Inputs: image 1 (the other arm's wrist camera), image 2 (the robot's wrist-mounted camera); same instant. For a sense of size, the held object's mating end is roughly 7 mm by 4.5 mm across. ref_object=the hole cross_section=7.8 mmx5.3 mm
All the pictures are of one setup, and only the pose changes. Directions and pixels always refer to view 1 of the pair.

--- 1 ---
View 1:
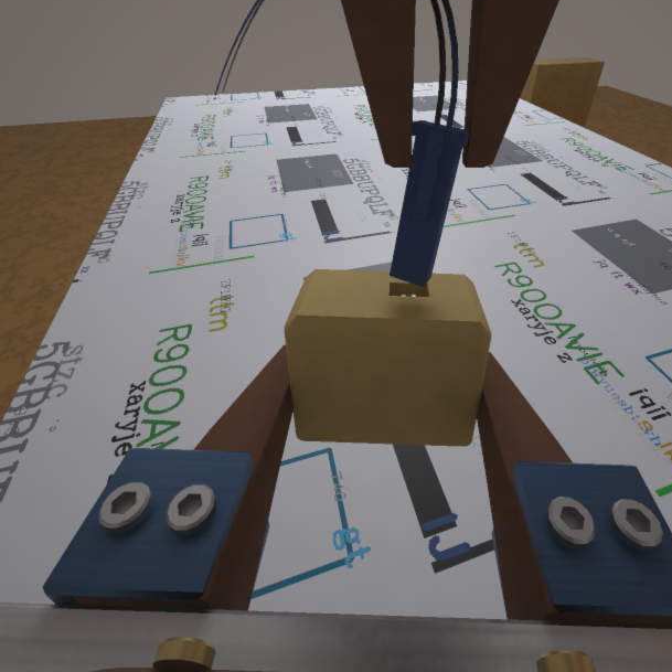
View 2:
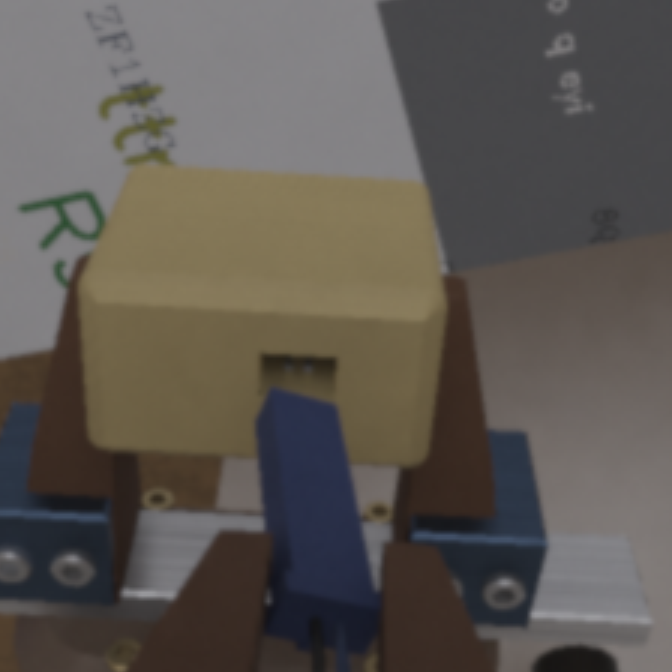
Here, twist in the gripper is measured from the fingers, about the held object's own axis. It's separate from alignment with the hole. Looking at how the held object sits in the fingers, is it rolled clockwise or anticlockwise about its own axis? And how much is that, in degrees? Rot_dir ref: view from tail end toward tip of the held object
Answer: Clockwise, 19°
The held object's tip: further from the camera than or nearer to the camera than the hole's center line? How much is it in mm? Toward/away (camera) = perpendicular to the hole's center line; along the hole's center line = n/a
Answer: Nearer, 1.7 mm
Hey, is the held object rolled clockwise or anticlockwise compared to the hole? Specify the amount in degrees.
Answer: Clockwise, 19°
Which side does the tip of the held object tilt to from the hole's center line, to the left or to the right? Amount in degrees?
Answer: Left, 8°
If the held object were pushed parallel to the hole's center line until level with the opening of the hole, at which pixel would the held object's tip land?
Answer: [409, 293]

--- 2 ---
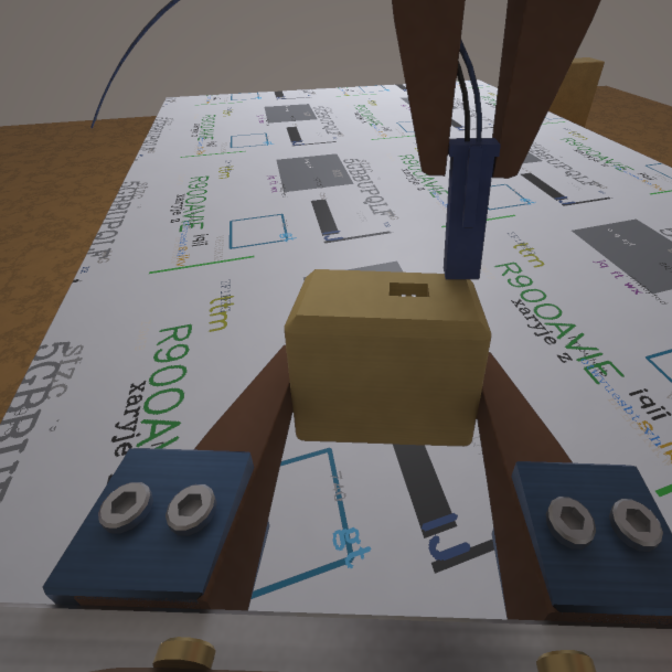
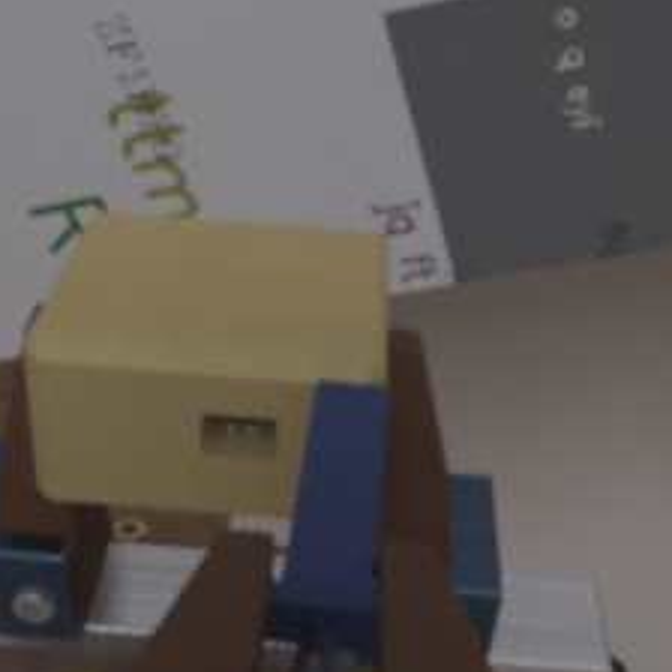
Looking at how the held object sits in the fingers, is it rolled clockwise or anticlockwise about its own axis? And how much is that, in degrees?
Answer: 0°
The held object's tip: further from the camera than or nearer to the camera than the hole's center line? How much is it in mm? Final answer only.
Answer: Further, 7.7 mm
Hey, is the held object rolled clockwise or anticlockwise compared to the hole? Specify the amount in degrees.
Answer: 0°
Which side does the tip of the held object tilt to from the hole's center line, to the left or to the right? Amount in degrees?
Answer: Right, 2°
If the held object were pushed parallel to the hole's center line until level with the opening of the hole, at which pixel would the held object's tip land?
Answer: [460, 276]

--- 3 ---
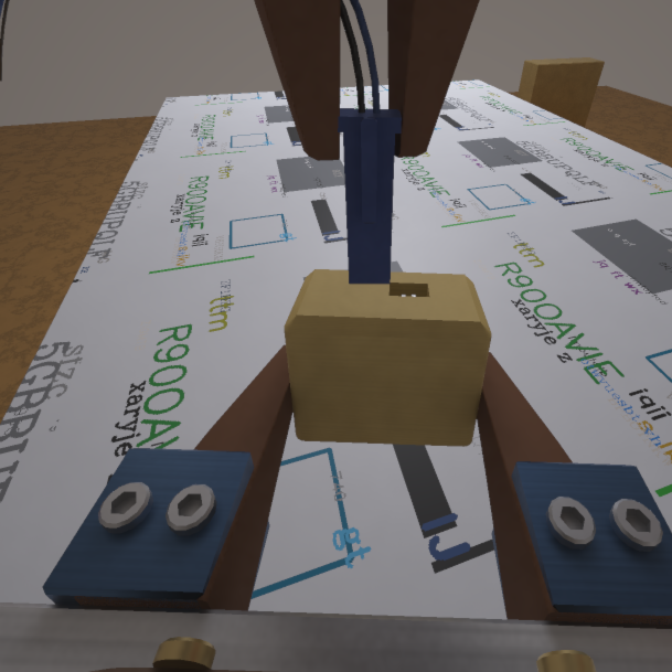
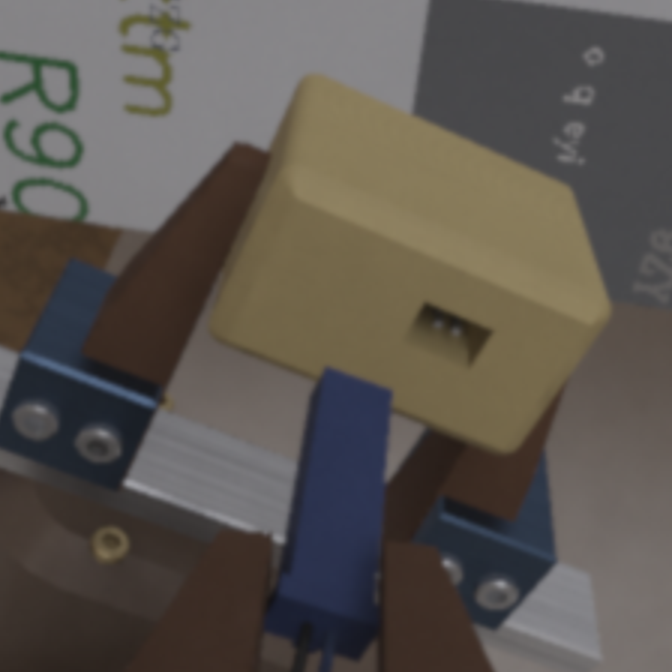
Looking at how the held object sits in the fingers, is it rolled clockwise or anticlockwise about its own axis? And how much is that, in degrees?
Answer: Clockwise, 18°
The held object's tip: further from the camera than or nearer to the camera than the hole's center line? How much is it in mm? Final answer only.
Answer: Nearer, 6.6 mm
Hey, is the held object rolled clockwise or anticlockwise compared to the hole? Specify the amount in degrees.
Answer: Anticlockwise, 3°
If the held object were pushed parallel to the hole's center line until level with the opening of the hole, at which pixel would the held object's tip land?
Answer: [369, 306]

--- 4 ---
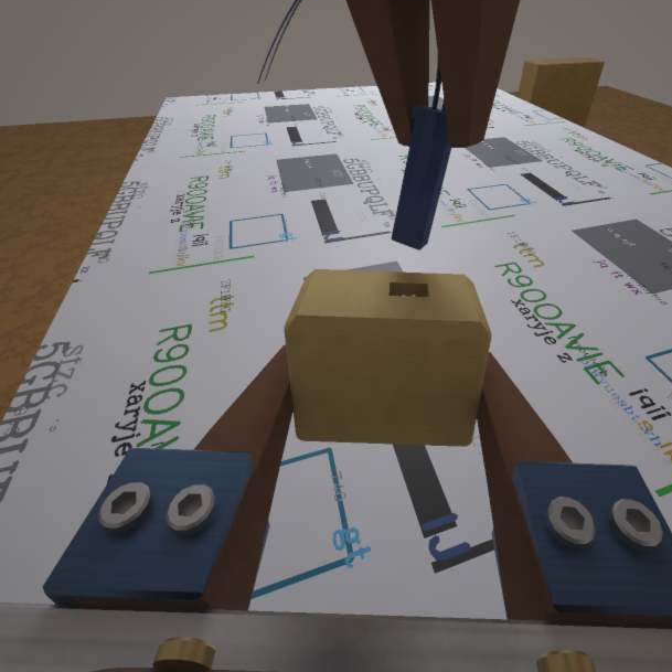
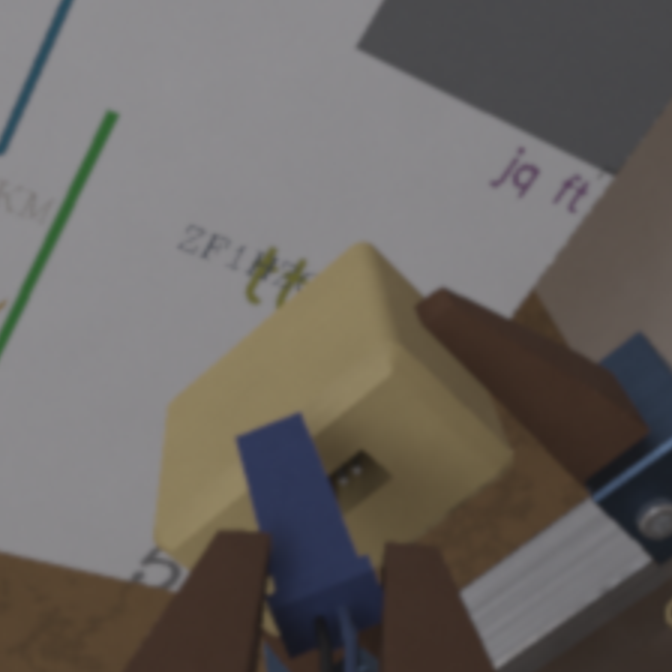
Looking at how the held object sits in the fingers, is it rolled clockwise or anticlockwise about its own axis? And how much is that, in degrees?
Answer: Anticlockwise, 22°
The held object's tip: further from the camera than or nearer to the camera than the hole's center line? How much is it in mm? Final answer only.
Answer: Further, 12.3 mm
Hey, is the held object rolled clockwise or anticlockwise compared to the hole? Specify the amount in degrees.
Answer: Clockwise, 25°
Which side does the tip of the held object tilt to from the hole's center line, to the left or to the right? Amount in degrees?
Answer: Left, 9°
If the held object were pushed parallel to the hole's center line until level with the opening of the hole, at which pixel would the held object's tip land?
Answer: [408, 262]

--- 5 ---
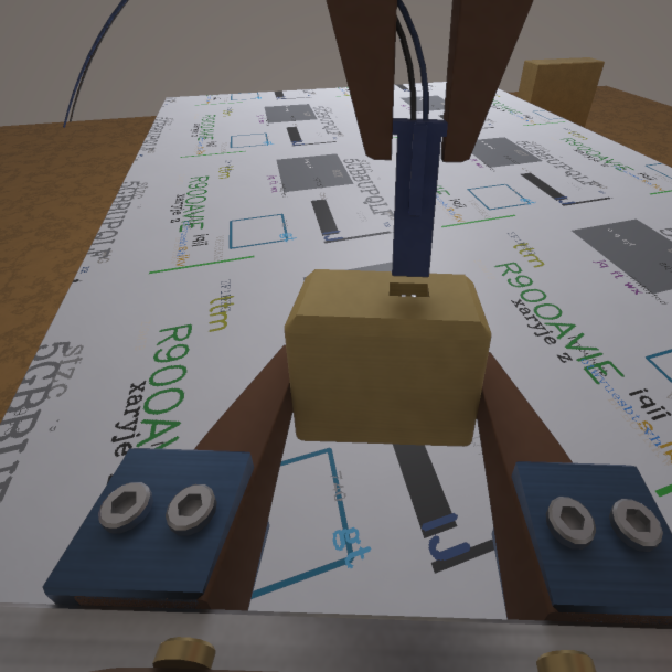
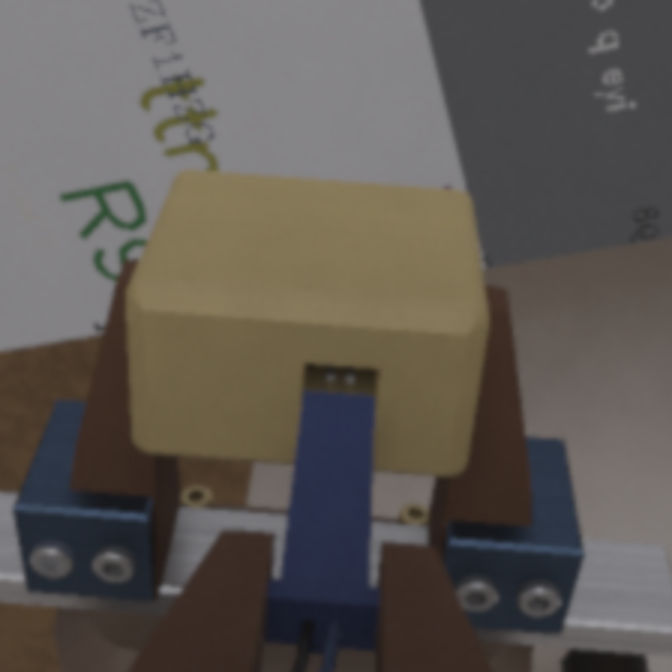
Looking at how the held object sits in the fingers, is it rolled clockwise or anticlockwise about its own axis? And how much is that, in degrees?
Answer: 0°
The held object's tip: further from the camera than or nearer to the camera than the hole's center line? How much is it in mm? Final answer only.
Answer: 0.0 mm
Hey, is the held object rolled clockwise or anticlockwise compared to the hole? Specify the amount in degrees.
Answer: 0°
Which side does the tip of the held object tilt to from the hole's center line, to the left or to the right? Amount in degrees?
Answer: 0°
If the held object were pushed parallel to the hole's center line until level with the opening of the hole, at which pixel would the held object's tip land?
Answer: [409, 289]
